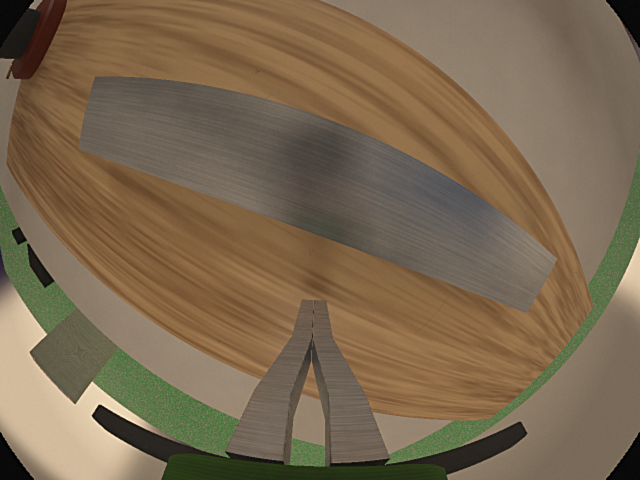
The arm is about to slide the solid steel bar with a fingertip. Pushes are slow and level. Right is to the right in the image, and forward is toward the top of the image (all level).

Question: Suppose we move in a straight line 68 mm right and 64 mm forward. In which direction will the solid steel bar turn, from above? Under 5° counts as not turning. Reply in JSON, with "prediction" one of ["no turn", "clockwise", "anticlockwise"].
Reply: {"prediction": "anticlockwise"}

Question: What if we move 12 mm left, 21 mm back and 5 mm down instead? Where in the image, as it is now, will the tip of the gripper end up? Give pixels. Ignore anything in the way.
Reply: (292, 337)
